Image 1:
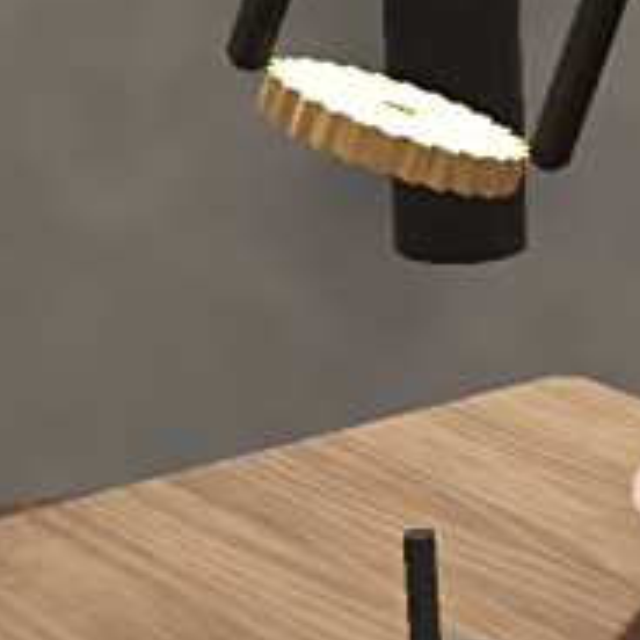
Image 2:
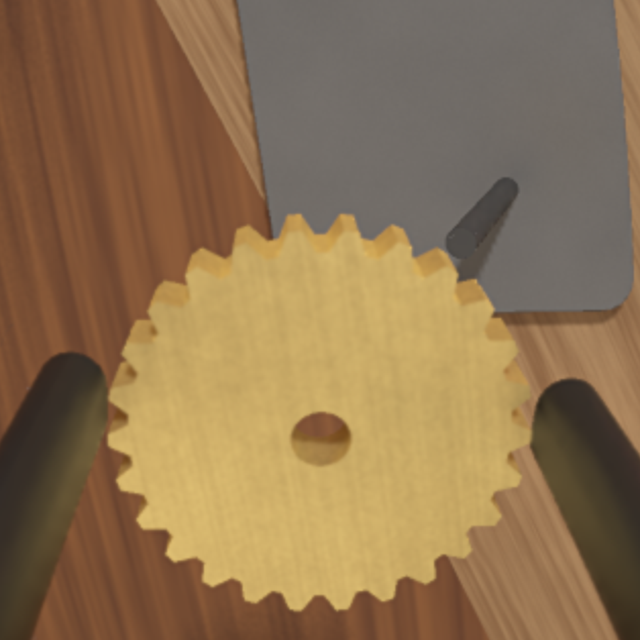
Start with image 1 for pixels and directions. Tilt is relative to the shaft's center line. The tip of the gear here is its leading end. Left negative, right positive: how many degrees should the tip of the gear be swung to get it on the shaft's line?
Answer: 21°
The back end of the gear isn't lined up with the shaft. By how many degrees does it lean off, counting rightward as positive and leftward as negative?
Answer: +21°
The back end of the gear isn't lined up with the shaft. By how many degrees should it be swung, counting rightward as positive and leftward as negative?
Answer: -21°
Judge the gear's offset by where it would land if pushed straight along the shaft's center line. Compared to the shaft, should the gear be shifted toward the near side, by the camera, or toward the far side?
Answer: Toward the far side, 2.4 mm.
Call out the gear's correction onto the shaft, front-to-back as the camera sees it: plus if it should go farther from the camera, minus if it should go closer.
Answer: +2.4 mm
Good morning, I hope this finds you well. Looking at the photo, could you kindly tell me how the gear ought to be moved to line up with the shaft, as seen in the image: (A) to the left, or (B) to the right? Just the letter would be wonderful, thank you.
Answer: B
